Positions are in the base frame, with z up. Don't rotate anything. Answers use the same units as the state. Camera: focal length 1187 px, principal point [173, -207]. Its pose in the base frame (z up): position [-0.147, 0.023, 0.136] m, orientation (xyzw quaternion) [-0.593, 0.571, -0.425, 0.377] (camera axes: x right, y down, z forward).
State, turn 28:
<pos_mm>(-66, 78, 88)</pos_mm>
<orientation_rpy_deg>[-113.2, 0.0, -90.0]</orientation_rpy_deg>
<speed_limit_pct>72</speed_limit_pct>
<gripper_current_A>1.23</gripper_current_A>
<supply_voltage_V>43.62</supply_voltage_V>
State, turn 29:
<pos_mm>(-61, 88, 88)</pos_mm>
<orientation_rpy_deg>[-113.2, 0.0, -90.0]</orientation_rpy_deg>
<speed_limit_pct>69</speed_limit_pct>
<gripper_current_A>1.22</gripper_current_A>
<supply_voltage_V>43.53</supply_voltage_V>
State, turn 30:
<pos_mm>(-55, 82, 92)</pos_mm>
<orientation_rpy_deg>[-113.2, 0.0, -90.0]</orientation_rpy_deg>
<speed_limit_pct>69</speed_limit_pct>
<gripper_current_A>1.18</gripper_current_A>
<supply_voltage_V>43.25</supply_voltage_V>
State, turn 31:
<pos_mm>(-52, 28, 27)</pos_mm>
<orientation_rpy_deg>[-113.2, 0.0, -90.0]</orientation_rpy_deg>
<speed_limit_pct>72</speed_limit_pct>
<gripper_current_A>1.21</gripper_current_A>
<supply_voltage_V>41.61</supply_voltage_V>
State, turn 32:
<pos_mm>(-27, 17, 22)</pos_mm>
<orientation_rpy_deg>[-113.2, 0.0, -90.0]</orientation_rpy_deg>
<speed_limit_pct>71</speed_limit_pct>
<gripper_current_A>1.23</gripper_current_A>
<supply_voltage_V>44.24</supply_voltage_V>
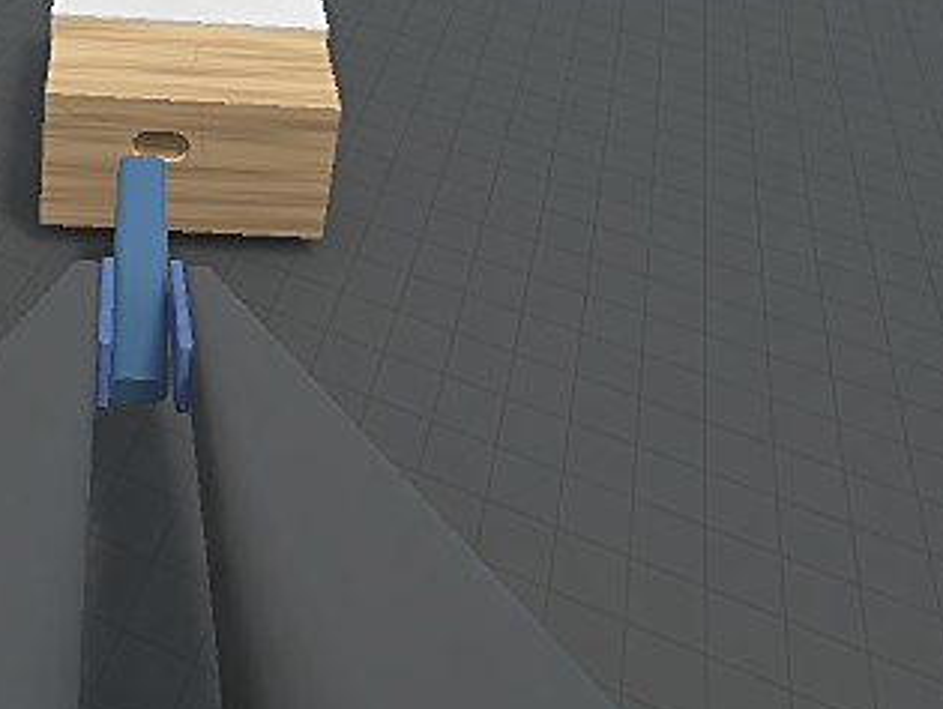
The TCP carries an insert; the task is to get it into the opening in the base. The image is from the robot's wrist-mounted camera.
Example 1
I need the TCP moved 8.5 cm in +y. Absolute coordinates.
(-27, 102, 22)

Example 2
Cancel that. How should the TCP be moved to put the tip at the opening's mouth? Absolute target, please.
(-22, 14, 22)
